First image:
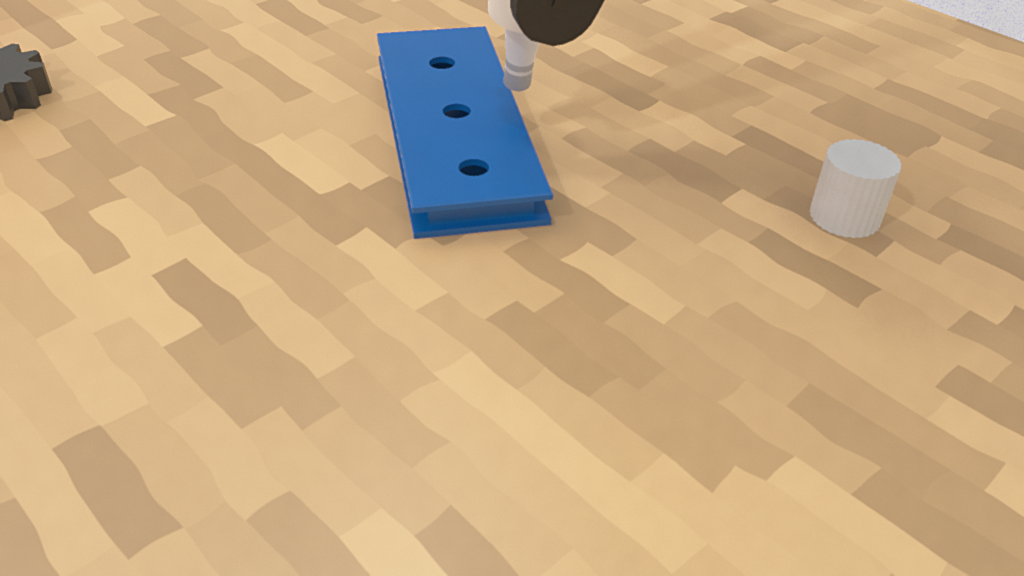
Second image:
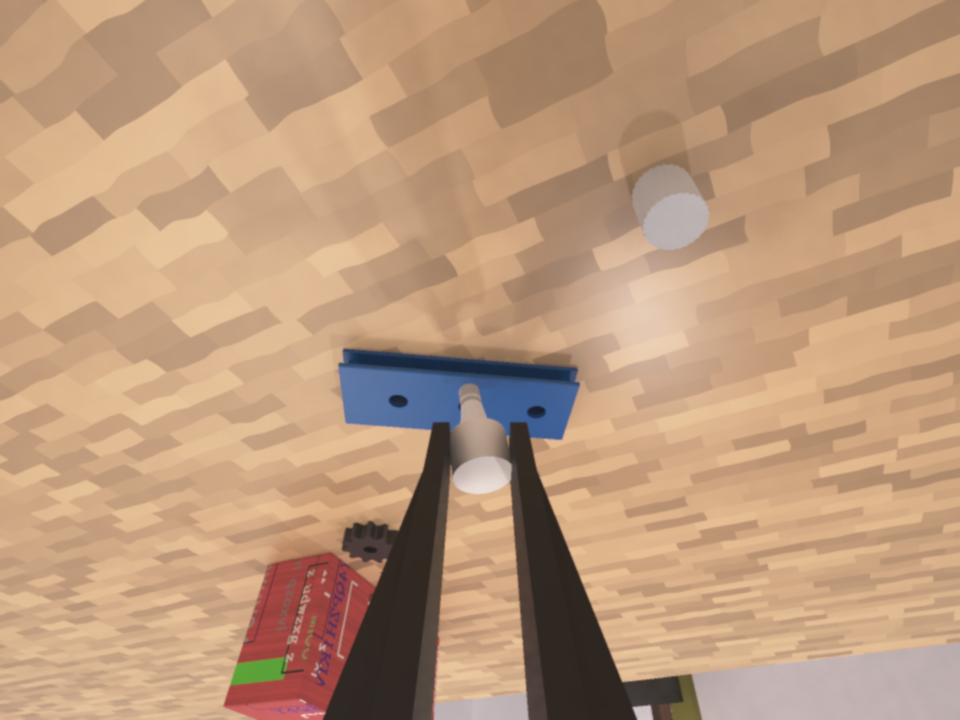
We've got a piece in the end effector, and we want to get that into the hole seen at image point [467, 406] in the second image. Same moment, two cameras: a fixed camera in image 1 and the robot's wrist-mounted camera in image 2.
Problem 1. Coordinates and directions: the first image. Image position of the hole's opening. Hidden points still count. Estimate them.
[456, 110]

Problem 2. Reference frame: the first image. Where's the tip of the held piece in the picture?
[517, 83]

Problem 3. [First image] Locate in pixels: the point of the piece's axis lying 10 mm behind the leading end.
[521, 46]

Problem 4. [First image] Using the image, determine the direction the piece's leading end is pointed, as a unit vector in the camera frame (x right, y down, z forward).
[-0.10, 0.64, 0.76]

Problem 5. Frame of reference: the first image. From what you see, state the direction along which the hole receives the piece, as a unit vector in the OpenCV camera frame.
[-0.03, 0.75, 0.66]

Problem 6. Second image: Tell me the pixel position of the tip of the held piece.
[468, 390]

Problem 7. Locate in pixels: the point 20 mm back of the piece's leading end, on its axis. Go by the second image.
[477, 439]

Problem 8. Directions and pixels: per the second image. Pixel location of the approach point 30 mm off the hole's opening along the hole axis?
[463, 482]

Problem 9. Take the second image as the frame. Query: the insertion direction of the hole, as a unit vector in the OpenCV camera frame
[0.02, -0.69, 0.72]

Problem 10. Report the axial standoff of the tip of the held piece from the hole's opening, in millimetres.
5.7

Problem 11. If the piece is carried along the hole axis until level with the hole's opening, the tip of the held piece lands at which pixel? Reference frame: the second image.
[469, 377]

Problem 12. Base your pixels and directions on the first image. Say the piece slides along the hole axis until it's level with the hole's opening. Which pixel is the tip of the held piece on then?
[516, 104]

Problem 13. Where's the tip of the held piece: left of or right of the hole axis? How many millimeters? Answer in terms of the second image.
0.0 mm

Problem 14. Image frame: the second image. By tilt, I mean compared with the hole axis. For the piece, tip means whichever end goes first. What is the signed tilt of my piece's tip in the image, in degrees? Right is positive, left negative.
-9°

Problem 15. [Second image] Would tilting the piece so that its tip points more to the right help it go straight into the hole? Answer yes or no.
yes

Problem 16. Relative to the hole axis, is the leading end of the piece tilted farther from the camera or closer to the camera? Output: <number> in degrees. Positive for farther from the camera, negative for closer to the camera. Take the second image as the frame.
2

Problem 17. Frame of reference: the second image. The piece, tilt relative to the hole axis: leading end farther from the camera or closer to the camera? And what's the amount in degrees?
2° farther

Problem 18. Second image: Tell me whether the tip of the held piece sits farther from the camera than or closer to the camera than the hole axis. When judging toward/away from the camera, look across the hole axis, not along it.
Closer

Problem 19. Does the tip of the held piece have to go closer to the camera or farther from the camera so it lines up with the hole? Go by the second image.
Farther
